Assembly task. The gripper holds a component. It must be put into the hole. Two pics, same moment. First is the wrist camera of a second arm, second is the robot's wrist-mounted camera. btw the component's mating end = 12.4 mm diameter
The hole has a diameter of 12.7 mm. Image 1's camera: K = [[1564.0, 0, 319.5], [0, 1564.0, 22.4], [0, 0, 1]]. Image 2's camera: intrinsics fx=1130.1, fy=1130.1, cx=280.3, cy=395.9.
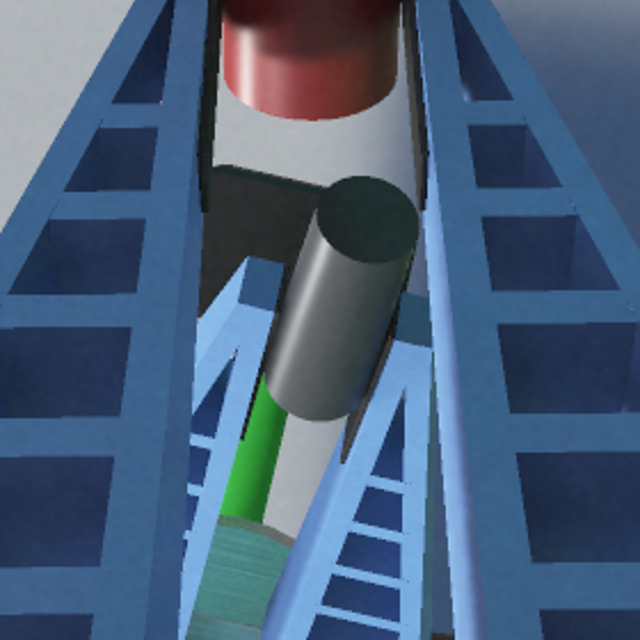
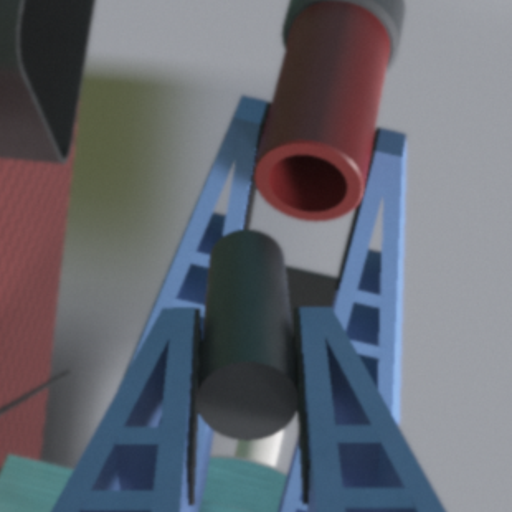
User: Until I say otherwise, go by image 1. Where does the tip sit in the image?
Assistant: [368, 218]

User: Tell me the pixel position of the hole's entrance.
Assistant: [310, 75]

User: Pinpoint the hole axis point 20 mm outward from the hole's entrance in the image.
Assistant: [307, 231]

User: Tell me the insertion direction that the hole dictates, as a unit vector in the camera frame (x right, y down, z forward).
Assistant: [0.02, -0.87, -0.49]

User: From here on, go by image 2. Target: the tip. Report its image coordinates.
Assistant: [246, 261]

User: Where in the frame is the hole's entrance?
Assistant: [308, 184]

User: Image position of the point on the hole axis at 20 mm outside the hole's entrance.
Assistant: [286, 279]

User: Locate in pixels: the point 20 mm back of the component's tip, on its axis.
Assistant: [247, 339]

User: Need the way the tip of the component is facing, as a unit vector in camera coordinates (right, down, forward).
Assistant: [-0.03, -0.63, 0.78]

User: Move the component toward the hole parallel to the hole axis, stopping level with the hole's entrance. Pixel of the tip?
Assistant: [267, 181]

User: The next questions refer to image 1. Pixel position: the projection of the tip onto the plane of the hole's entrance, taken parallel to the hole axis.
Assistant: [373, 83]

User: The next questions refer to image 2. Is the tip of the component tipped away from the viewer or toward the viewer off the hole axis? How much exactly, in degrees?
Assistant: 19° away

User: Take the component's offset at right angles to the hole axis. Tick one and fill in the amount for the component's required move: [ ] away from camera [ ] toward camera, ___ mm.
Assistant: Toward camera, 1.6 mm

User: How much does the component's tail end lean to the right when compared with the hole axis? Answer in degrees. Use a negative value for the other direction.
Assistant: 8

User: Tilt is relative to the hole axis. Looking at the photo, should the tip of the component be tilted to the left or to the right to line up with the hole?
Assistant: To the right.
